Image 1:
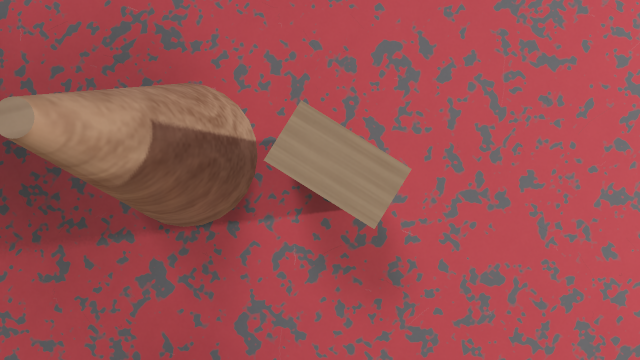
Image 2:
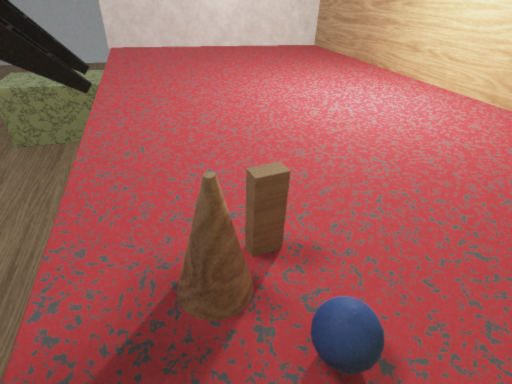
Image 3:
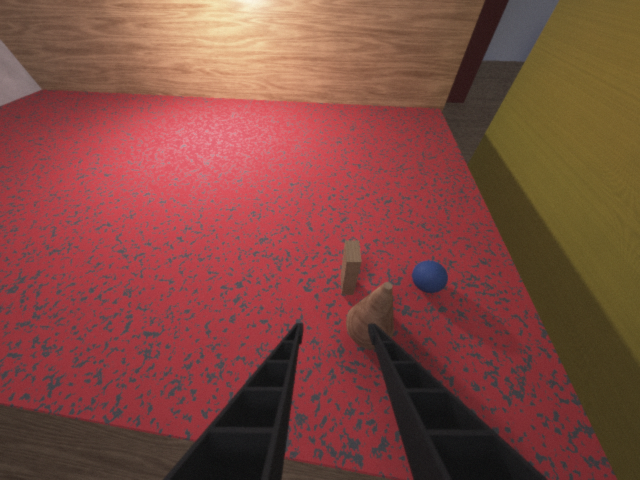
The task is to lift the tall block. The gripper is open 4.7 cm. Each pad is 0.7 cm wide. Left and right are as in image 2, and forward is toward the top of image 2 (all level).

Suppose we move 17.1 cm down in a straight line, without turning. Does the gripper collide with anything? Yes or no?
No
